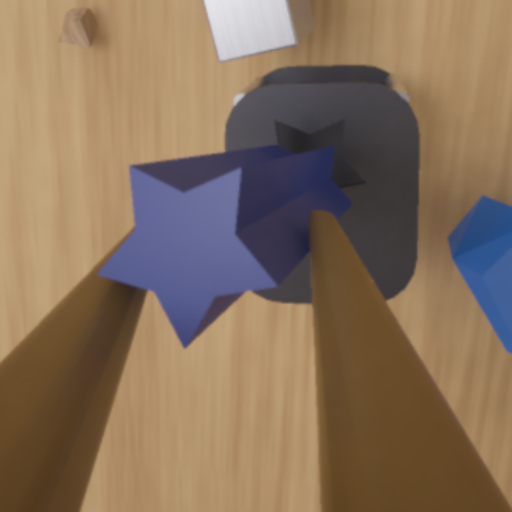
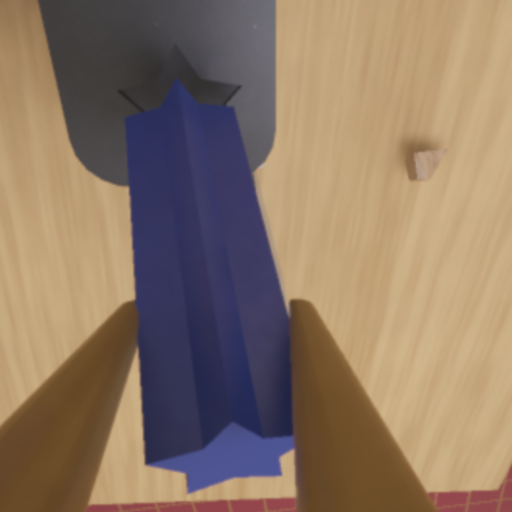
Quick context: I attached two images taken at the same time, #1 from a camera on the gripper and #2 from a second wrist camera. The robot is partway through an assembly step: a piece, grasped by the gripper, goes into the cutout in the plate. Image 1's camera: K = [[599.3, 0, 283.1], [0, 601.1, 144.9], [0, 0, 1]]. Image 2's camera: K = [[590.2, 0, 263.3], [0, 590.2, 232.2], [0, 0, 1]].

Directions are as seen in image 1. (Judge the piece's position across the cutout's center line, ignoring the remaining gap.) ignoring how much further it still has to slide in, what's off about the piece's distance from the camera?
it's too far
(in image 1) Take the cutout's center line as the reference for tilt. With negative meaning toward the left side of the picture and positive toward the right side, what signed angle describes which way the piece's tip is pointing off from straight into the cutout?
+9°
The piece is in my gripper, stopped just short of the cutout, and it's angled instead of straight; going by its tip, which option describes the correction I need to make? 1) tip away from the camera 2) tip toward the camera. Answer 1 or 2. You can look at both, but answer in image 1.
2
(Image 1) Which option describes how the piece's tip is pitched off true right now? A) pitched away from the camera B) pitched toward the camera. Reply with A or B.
A
